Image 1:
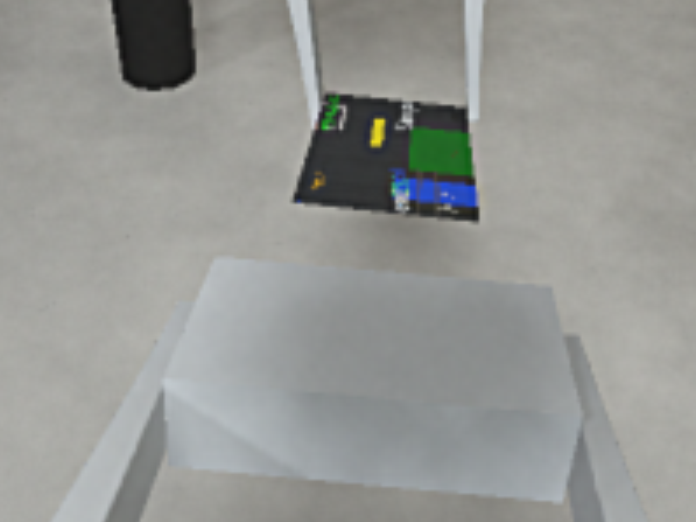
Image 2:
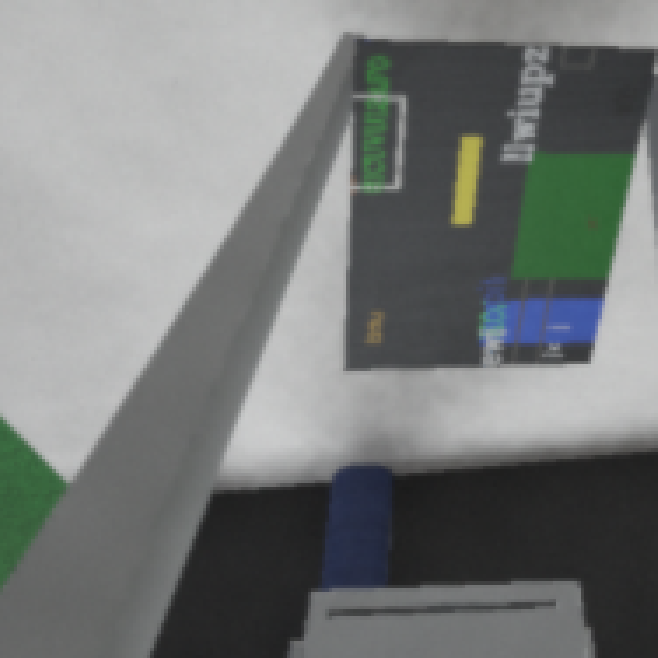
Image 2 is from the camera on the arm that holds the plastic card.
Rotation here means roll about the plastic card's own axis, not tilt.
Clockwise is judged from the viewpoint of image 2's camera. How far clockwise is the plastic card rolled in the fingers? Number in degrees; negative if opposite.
-10
